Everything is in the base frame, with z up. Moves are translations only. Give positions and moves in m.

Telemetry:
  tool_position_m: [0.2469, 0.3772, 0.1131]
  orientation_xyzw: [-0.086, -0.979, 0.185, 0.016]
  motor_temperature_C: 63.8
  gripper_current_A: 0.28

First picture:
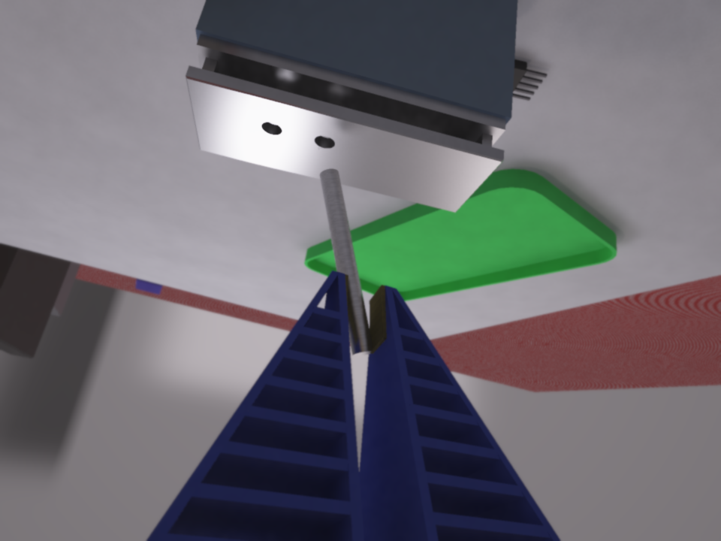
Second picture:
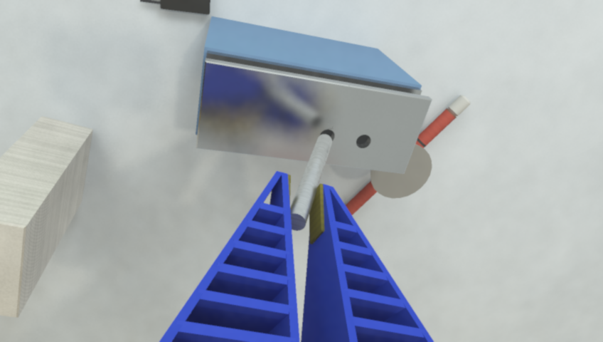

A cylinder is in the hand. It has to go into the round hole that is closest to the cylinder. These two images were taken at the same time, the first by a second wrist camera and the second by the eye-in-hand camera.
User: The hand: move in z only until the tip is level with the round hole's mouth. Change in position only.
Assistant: [0.0000, 0.0000, -0.0084]
